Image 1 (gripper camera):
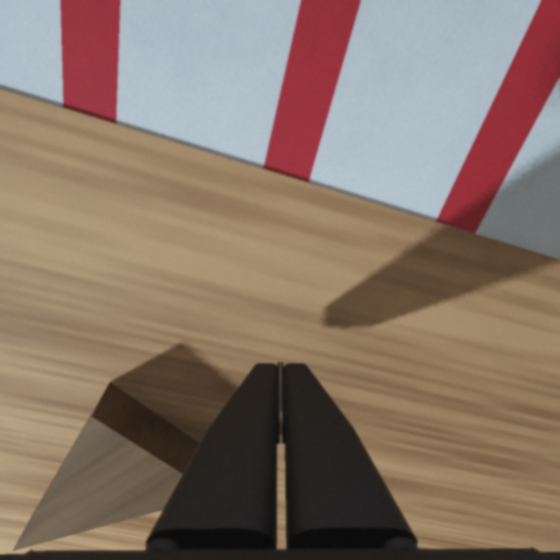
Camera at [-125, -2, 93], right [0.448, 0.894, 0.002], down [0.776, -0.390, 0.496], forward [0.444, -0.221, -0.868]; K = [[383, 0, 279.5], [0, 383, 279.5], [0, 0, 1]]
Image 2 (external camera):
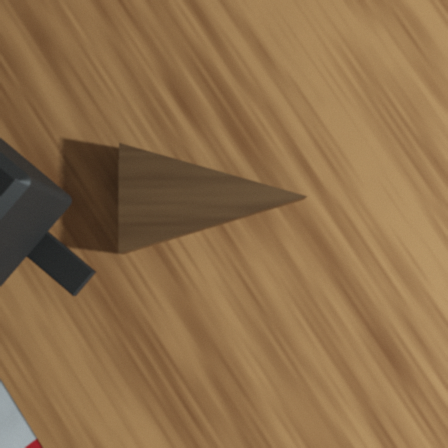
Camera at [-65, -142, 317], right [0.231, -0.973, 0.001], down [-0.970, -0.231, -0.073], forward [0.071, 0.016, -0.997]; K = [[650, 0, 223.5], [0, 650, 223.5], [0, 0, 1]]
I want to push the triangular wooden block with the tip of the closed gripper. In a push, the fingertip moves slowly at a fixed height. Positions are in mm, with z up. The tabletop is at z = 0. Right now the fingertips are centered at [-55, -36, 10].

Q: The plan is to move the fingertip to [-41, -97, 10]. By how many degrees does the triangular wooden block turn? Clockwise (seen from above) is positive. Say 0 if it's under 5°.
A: 0
